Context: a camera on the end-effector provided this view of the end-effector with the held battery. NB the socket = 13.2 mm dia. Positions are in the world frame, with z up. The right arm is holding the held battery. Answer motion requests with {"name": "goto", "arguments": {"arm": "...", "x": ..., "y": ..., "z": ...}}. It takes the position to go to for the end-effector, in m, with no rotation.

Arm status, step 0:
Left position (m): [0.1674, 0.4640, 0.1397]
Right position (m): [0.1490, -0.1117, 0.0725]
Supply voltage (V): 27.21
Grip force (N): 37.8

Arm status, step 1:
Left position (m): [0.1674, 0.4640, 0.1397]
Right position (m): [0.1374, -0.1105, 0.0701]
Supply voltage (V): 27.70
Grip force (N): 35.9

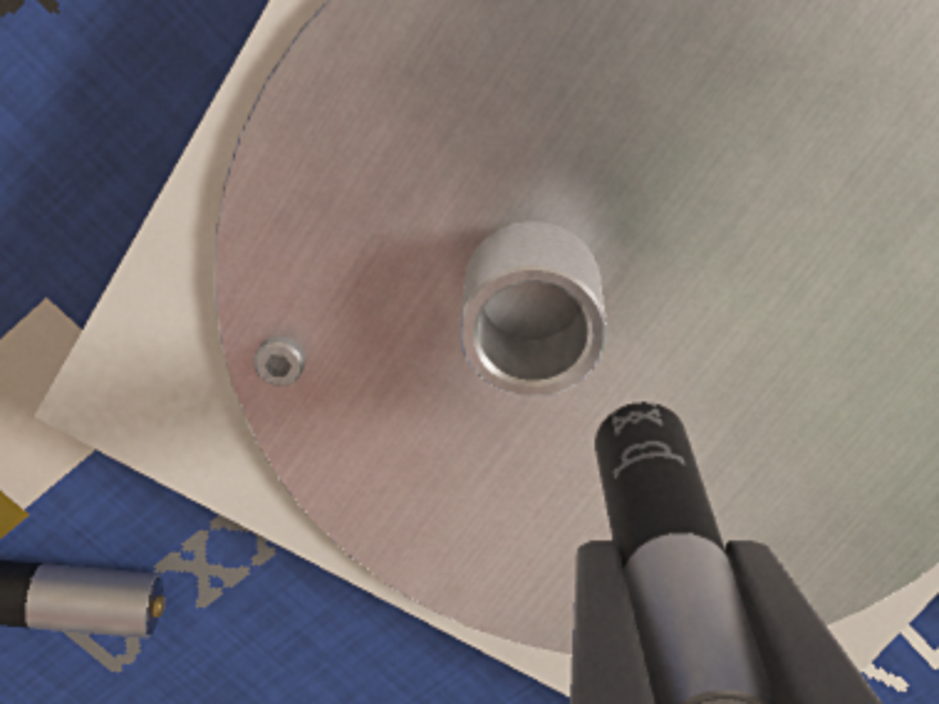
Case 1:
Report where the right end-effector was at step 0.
[0.1490, -0.1117, 0.0725]

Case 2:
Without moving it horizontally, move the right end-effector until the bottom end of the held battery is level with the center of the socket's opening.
{"name": "goto", "arguments": {"arm": "right", "x": 0.1374, "y": -0.1105, "z": 0.0605}}

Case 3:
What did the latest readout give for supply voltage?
27.70 V

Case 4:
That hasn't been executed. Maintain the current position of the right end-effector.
{"name": "goto", "arguments": {"arm": "right", "x": 0.1374, "y": -0.1105, "z": 0.0701}}
